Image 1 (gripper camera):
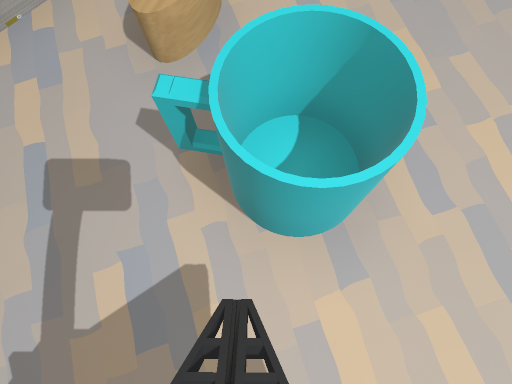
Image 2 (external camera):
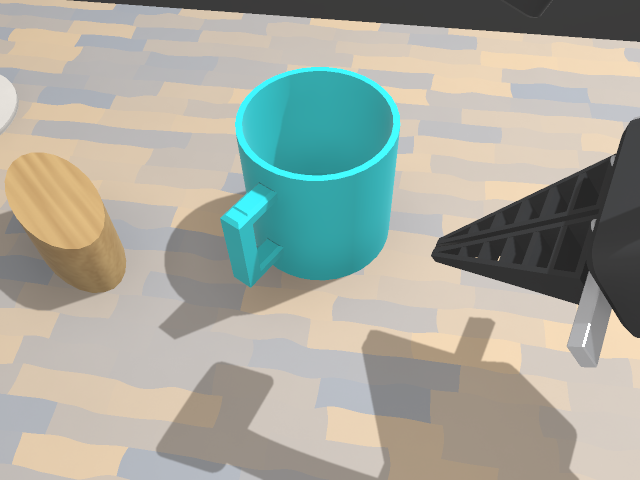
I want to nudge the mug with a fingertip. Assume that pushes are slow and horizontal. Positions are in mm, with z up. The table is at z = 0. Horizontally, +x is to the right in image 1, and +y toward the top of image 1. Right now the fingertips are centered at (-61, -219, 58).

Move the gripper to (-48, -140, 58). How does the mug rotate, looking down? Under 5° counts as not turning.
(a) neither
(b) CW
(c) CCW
b
